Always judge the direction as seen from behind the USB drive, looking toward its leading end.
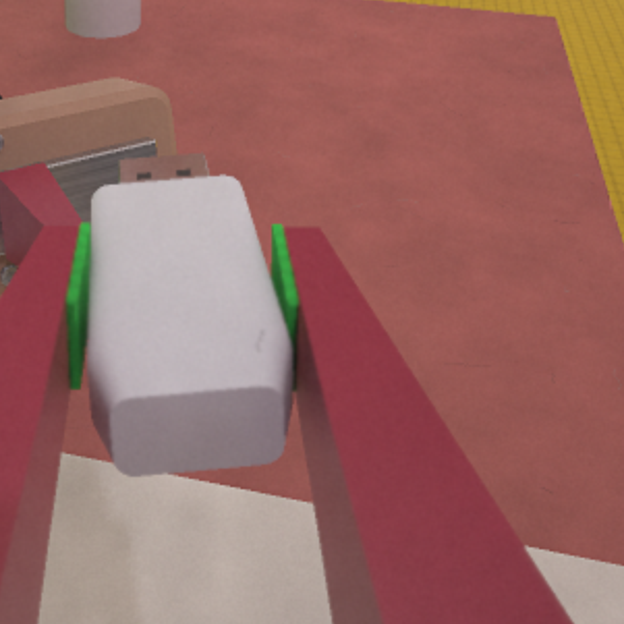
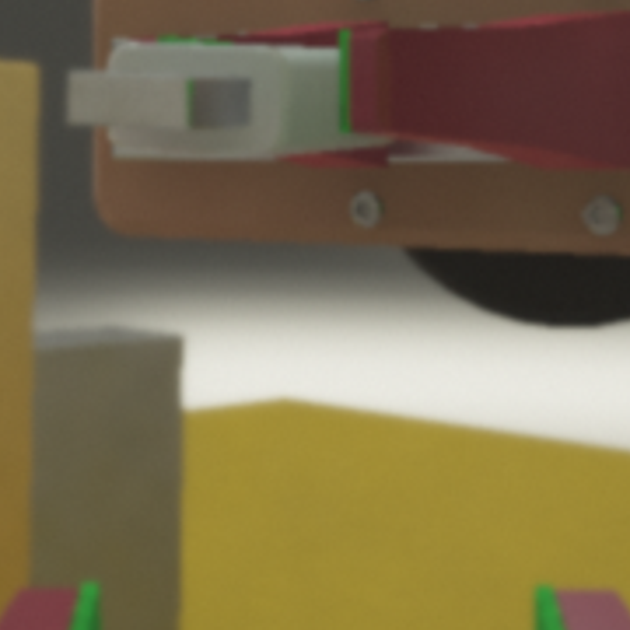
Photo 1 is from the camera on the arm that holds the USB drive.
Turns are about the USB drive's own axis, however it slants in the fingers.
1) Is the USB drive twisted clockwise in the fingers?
no
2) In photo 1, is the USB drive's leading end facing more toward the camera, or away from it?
away
